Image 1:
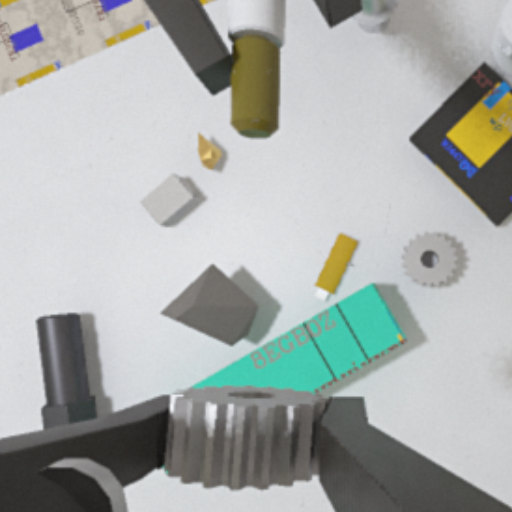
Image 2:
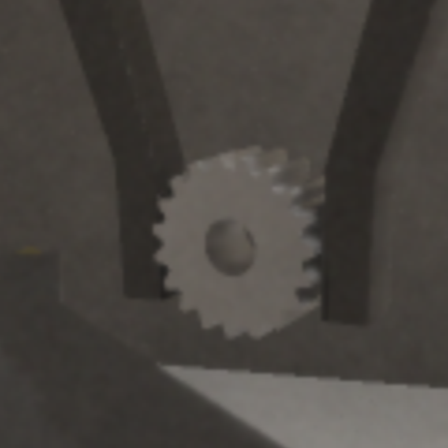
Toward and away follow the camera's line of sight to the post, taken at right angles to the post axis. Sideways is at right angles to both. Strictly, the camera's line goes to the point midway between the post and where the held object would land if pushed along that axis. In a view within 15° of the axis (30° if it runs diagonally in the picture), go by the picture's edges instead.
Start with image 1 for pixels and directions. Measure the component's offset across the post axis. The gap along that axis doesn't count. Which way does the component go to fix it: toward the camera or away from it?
Toward the camera, 4.5 mm.

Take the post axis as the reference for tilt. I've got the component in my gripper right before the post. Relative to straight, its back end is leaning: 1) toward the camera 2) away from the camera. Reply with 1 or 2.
1

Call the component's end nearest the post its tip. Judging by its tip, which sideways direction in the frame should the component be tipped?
Left
